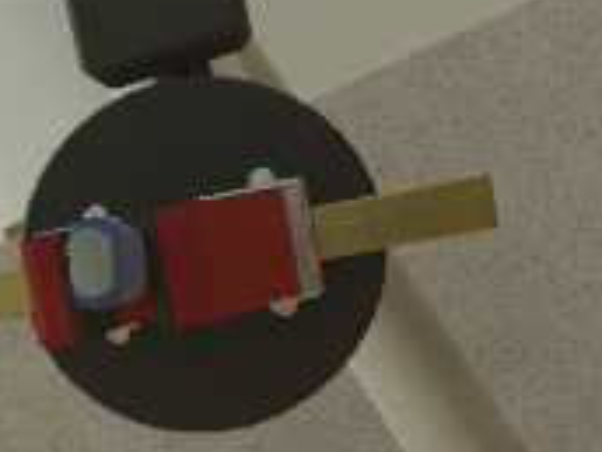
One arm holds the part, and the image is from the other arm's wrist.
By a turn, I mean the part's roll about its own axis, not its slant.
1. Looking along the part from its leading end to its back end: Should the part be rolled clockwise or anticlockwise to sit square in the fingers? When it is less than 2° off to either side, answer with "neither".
Anticlockwise

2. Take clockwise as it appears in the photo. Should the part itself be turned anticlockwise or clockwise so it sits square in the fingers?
Anticlockwise

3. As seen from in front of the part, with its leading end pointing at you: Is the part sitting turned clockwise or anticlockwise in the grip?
Clockwise
